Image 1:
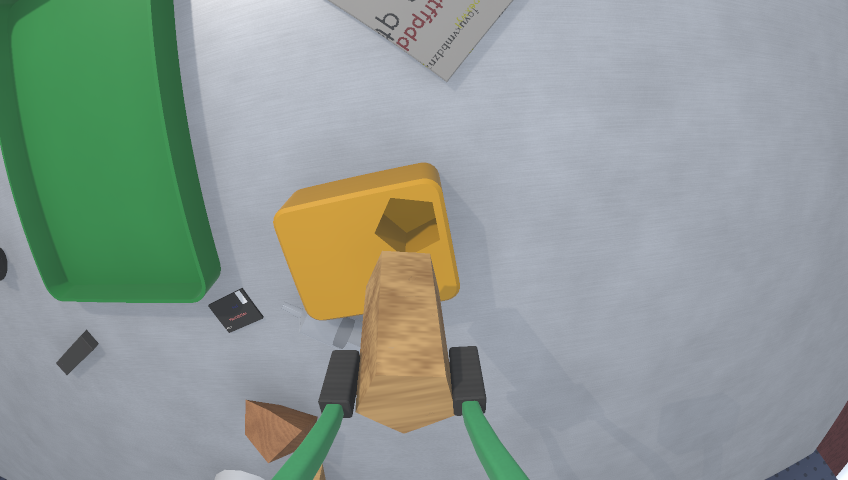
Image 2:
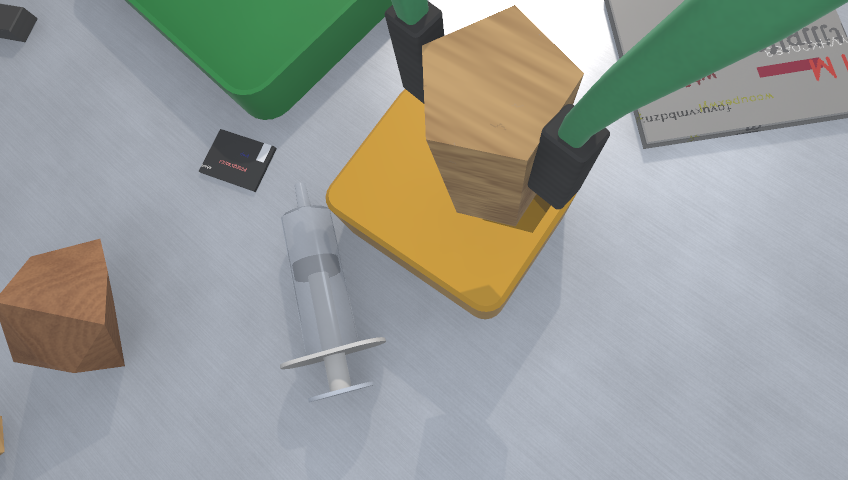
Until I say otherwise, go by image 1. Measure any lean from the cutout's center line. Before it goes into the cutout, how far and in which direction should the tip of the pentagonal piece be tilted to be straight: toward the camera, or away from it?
5° away from the camera

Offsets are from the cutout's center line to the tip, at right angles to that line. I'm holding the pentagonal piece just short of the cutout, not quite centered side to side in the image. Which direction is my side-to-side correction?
Rightward.

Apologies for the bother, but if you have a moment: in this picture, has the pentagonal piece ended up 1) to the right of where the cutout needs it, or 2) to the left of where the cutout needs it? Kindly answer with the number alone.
2

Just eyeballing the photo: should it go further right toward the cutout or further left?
It should go further right.

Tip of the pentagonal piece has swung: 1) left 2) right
1

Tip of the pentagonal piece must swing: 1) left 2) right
2

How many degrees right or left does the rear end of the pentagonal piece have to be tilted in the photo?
3° left.

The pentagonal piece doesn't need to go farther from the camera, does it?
No, it doesn't.

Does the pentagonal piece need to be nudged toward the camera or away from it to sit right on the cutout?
Toward it

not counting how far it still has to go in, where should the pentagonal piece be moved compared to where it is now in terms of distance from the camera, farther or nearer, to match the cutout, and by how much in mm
nearer, 10.5 mm
